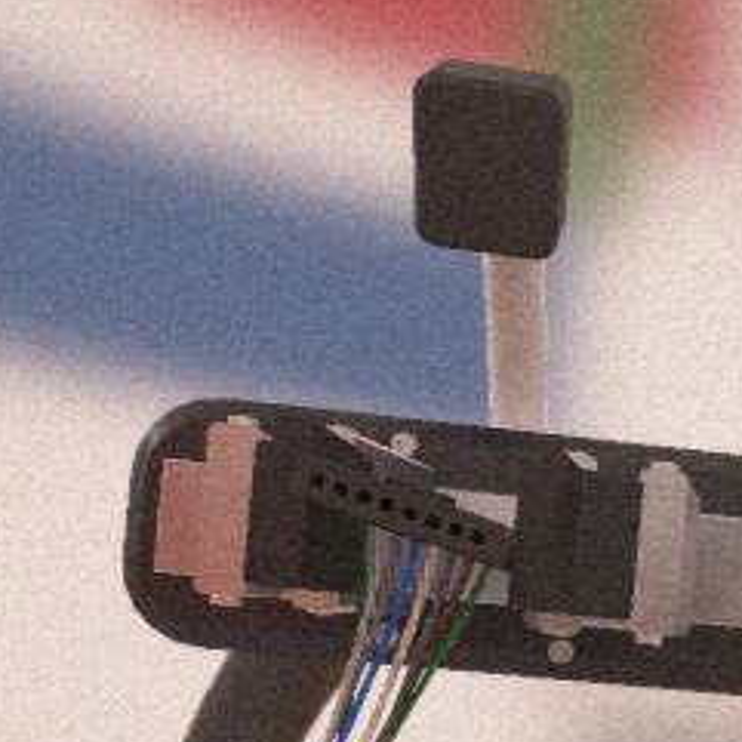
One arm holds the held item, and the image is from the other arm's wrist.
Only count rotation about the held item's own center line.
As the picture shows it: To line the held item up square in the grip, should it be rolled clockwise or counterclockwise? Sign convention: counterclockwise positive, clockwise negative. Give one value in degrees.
14
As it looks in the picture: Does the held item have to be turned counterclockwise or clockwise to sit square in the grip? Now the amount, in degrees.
Counterclockwise, 14 degrees
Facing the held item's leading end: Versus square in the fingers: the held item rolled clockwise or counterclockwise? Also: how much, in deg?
Clockwise, 14 degrees
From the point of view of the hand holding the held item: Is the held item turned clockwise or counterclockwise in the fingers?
Counterclockwise
